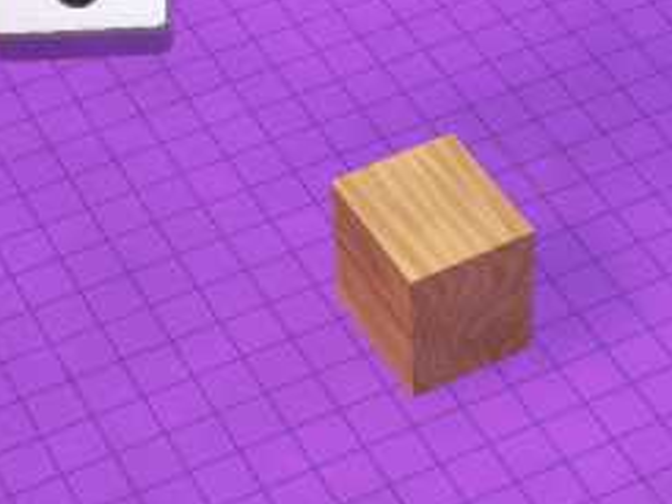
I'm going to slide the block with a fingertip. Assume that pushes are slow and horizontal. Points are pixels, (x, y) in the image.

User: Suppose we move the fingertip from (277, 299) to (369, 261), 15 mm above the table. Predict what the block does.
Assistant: It slides, and turns clockwise by about 30° (seen from above).
